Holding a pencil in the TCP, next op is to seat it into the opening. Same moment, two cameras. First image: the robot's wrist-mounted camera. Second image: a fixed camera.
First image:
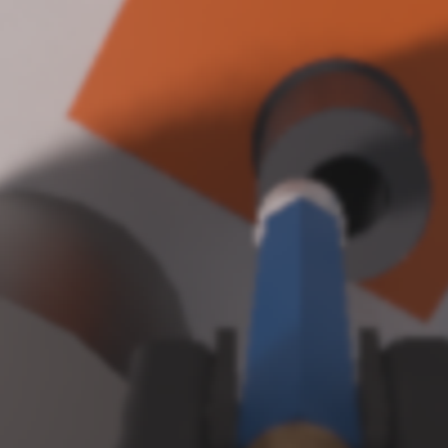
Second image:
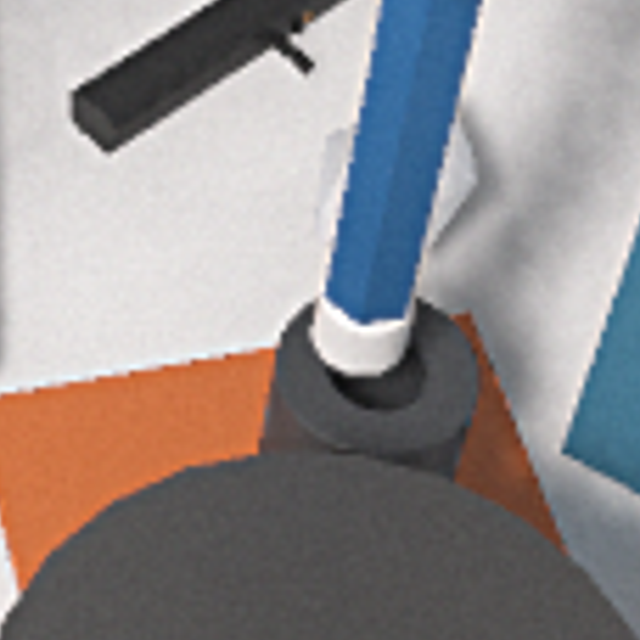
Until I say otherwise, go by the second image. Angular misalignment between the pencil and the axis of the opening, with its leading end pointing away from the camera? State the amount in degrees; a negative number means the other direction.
0
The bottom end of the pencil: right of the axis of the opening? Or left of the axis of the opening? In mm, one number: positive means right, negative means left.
-2.8
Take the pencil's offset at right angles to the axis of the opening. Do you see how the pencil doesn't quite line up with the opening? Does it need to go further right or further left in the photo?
It needs to go further right.
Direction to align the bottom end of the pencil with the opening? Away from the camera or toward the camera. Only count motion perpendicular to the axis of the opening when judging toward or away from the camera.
away
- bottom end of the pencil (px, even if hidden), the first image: [300, 219]
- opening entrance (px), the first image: [344, 197]
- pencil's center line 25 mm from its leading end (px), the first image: [300, 270]
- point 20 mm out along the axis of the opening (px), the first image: [350, 232]
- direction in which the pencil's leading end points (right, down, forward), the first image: [0.02, -0.40, 0.92]
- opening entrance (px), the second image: [377, 367]
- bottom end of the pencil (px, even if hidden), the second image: [358, 340]
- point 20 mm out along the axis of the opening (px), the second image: [402, 262]
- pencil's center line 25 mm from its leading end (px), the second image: [388, 201]
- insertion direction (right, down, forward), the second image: [-0.03, 0.61, 0.79]
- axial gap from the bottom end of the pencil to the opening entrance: 11.5 mm
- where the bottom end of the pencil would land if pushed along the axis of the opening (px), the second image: [344, 399]
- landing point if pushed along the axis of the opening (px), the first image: [300, 200]
